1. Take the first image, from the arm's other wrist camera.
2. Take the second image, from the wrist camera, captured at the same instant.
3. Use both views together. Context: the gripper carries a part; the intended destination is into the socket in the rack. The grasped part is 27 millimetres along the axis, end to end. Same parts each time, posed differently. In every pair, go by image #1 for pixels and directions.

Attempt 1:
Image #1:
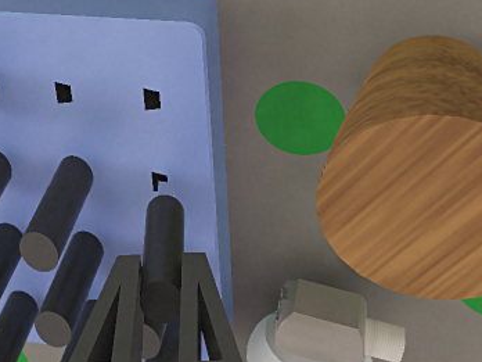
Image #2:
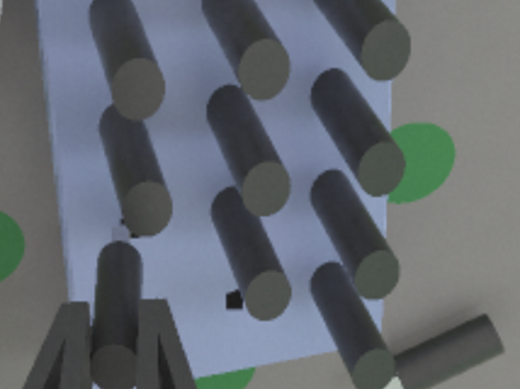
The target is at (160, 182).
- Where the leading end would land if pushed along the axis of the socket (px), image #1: (168, 183)
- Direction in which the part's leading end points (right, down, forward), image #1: [0.00, -0.45, 0.89]

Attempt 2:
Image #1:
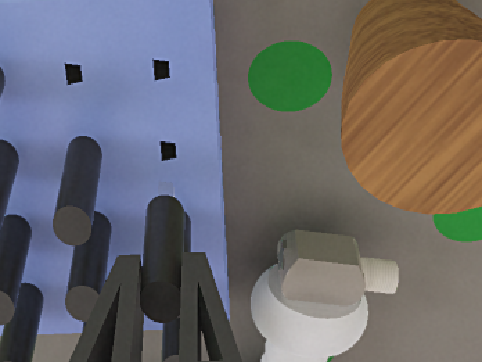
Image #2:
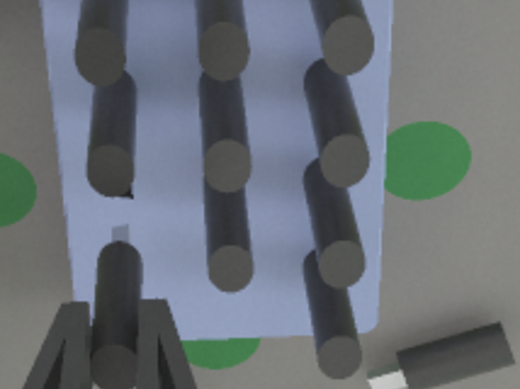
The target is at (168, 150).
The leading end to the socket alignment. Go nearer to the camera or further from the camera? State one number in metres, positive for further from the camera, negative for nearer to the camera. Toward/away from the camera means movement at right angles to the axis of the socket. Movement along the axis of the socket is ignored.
0.0000
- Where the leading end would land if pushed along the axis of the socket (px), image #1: (168, 150)
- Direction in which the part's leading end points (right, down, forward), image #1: [0.00, -0.45, 0.89]

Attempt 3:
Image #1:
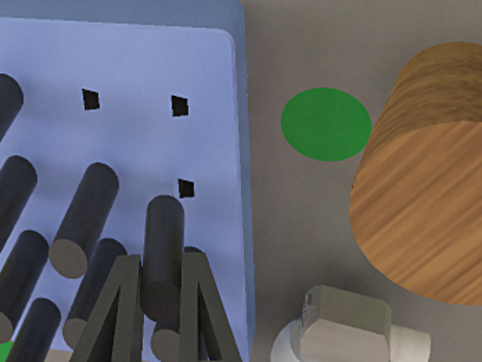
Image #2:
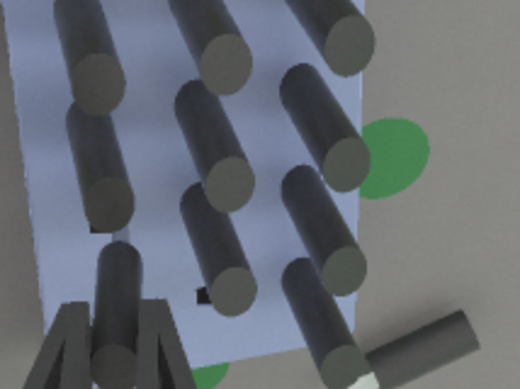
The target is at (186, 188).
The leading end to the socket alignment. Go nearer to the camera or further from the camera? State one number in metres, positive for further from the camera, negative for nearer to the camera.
+0.0003
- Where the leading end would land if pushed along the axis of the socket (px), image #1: (169, 181)
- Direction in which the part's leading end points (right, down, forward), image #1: [0.00, -0.45, 0.89]

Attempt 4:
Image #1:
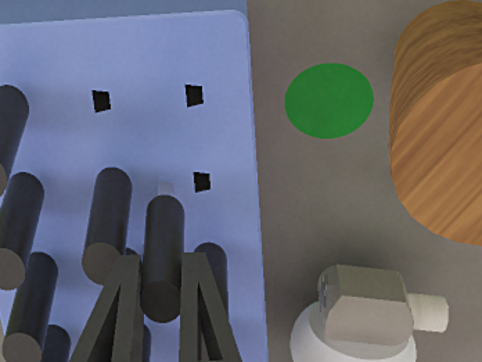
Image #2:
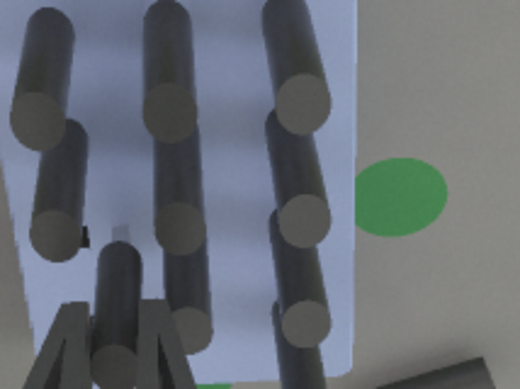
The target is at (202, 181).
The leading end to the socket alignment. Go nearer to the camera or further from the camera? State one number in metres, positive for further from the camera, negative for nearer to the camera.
-0.0015
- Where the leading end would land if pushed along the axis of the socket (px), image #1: (166, 187)
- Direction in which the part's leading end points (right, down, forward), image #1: [0.00, -0.45, 0.89]
